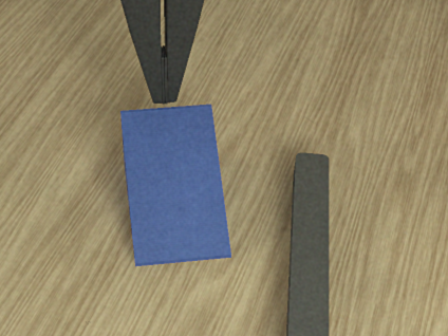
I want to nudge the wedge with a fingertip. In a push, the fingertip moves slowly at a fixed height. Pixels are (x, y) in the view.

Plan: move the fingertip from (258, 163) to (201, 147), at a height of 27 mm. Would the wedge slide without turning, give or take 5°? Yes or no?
No

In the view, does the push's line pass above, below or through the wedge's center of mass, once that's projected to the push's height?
Above it

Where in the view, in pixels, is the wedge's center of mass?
(172, 176)

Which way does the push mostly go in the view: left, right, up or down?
left
